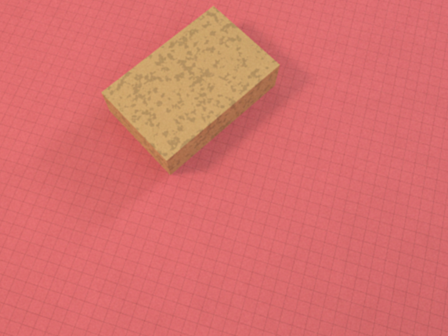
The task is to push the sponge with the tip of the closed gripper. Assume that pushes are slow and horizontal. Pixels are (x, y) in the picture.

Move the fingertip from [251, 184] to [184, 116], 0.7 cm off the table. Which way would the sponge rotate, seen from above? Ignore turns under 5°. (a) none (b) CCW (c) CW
c
